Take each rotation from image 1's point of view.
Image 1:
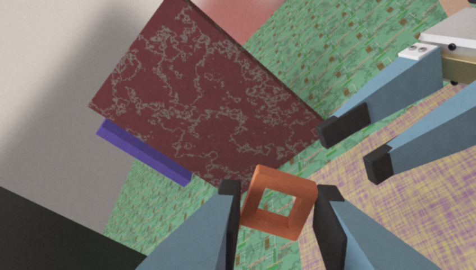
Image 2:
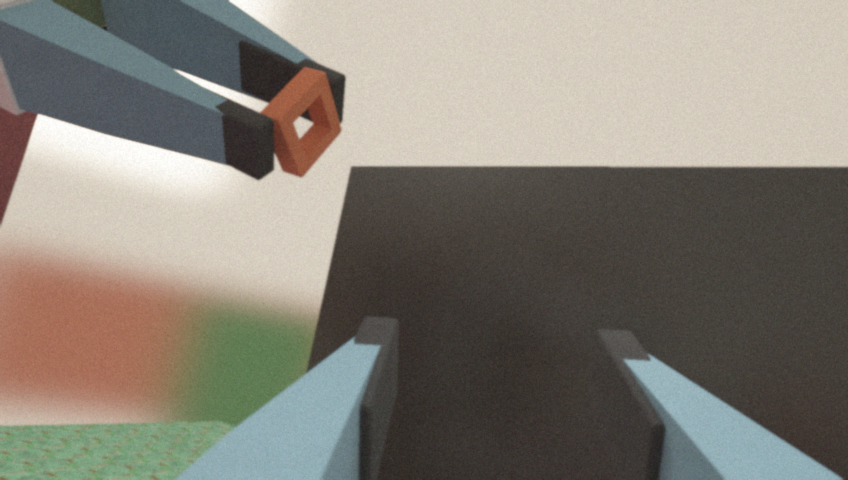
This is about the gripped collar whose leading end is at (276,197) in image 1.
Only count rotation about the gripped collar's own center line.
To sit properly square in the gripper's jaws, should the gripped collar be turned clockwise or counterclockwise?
Counterclockwise
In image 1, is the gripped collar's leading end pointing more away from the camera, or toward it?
Away
